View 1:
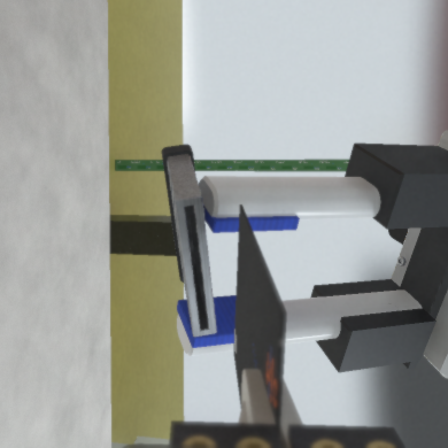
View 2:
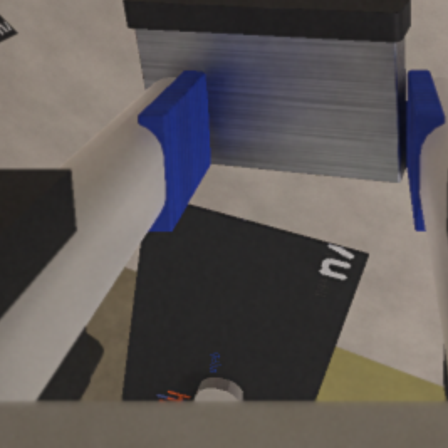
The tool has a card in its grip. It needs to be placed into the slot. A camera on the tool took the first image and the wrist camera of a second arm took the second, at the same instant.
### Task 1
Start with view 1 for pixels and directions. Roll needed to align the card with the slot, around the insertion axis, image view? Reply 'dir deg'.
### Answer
ccw 8
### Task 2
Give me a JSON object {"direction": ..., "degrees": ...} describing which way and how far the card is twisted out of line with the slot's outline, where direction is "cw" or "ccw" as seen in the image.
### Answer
{"direction": "cw", "degrees": 8}
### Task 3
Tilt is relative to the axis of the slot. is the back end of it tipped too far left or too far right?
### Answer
left
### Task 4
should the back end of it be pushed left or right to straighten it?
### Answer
right
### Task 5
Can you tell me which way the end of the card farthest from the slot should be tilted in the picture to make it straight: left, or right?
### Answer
Right
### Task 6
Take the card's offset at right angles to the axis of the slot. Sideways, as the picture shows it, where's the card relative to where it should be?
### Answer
Too far right
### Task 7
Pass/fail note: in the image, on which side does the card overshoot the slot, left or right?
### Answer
Right
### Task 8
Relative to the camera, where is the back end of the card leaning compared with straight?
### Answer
Toward the camera
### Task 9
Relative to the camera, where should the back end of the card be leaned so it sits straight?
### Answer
Away from the camera
